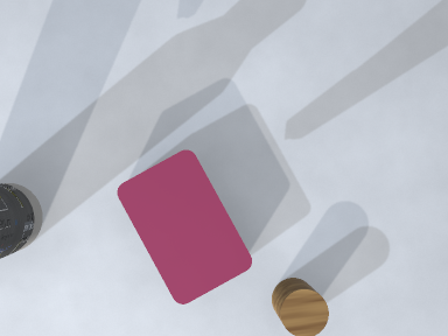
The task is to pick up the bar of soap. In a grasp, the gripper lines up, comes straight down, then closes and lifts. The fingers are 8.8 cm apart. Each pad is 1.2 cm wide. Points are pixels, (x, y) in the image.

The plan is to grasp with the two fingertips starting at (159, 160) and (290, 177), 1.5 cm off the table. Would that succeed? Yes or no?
No
